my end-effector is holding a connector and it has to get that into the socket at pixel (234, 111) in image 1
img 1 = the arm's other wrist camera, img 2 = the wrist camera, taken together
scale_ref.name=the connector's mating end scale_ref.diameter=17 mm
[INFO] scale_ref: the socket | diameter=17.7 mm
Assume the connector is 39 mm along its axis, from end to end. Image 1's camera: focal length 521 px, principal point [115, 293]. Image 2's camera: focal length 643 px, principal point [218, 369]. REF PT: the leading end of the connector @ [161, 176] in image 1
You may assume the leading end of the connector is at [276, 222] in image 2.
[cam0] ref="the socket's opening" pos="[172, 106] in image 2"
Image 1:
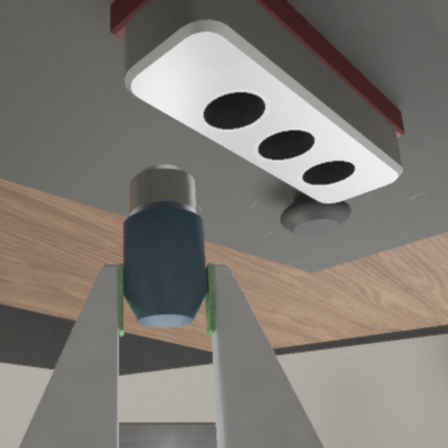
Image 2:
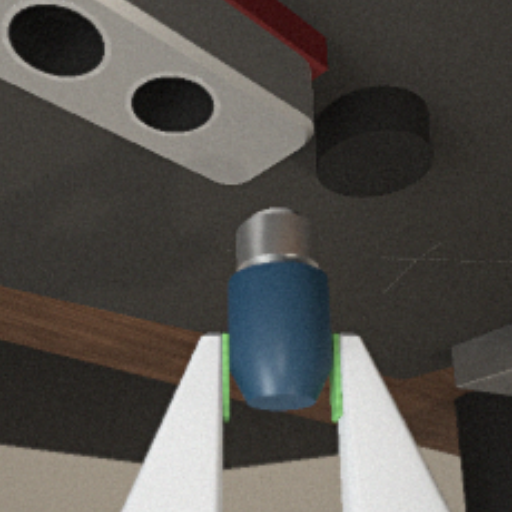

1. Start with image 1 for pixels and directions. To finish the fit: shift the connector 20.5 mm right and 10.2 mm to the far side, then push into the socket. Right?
Yes. It's already straight, so go ahead.
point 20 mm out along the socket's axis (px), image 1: [238, 173]
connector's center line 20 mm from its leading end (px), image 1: [163, 247]
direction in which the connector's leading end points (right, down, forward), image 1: [0.00, -0.96, 0.29]
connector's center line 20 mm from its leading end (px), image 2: [278, 310]
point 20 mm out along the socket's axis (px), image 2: [170, 188]
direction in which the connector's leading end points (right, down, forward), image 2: [0.00, -0.96, 0.29]
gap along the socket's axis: 24.3 mm
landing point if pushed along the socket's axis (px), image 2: [273, 125]
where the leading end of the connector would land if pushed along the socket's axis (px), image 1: [159, 97]

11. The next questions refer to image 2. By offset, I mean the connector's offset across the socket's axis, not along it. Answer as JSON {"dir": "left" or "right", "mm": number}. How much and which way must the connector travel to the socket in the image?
{"dir": "left", "mm": 21.9}

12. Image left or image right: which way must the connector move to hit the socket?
Image left
